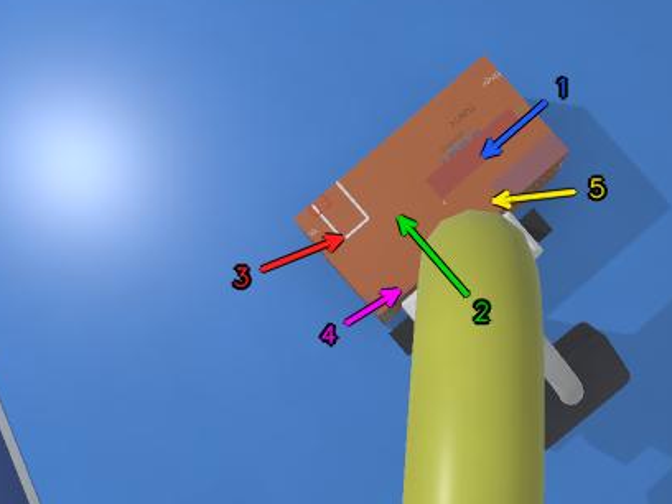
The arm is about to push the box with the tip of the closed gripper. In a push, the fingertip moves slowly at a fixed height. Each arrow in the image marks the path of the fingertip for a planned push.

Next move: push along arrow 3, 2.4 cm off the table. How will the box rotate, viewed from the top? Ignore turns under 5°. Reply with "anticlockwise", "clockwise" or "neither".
neither
